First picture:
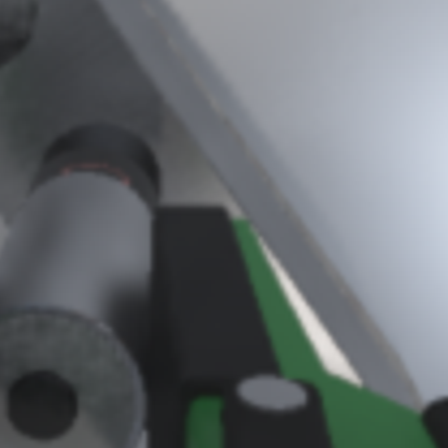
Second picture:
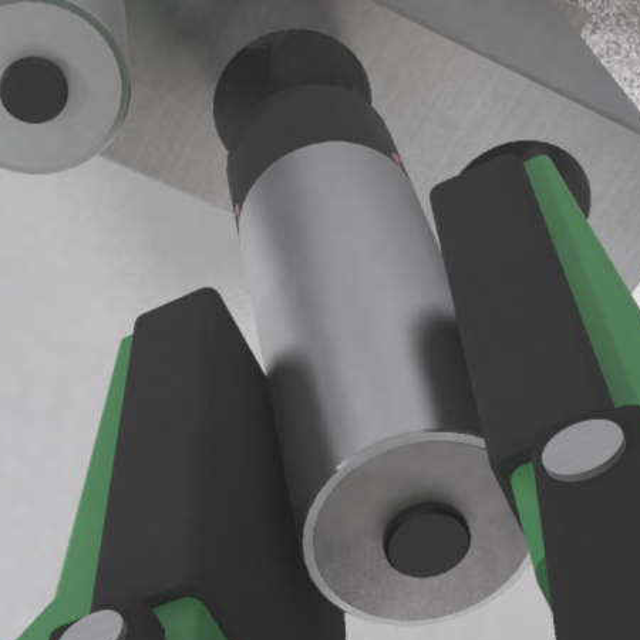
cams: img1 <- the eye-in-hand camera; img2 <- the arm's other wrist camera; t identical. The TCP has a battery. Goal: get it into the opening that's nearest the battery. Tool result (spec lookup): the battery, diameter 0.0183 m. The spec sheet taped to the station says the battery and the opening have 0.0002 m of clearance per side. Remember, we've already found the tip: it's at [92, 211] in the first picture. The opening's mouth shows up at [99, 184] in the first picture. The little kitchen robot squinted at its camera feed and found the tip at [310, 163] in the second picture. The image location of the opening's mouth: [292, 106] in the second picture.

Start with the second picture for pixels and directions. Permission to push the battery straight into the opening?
Yes. It's lined up and straight, so push it straight in.
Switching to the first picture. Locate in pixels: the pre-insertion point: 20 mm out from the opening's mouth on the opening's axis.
[89, 219]
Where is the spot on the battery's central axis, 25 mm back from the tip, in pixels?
[77, 266]
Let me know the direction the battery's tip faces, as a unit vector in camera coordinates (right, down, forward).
[0.16, -0.26, 0.95]
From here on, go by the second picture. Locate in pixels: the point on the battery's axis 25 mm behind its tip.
[344, 273]
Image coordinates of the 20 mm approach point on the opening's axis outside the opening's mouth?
[315, 179]
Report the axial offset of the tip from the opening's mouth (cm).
1.58
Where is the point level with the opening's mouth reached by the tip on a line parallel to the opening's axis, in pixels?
[292, 106]
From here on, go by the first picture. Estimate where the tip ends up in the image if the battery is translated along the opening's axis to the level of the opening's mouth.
[99, 184]
